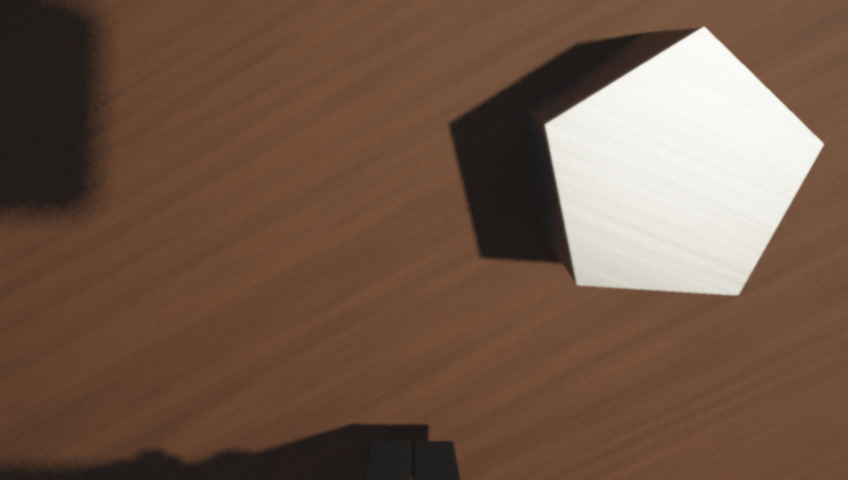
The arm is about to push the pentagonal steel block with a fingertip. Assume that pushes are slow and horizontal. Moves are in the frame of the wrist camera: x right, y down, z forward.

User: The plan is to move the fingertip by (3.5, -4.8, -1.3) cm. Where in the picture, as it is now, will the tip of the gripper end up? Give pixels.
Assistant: (605, 221)

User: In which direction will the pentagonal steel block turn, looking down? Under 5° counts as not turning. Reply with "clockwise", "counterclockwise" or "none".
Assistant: none

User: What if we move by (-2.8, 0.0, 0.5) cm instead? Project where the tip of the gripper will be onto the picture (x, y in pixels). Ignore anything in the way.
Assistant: (276, 458)
